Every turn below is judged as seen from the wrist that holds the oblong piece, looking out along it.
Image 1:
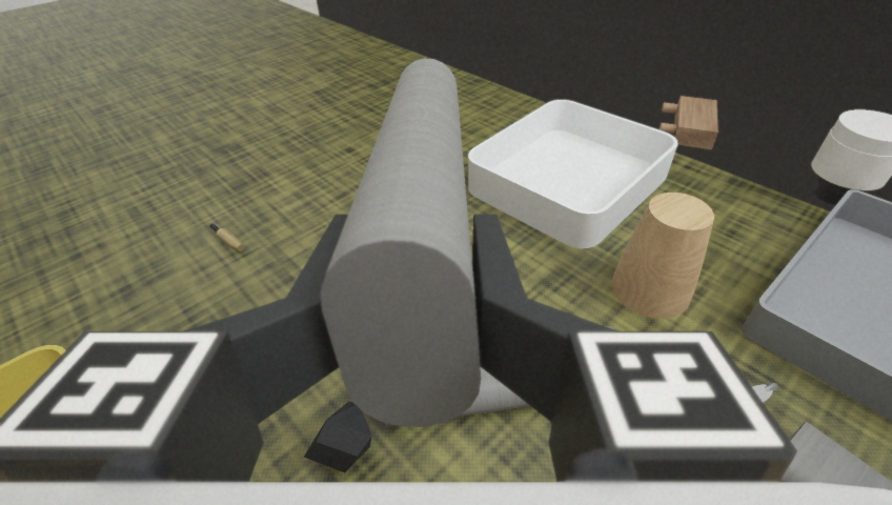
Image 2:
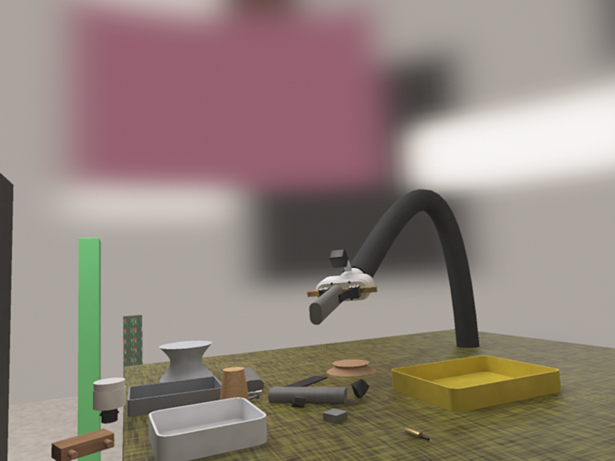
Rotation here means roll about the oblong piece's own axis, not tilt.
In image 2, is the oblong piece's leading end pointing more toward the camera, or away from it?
Toward
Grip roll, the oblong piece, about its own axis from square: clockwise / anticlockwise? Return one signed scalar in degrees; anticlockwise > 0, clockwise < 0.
5
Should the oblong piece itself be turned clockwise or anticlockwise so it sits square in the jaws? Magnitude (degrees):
Clockwise, 5°
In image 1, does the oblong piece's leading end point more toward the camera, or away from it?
Away
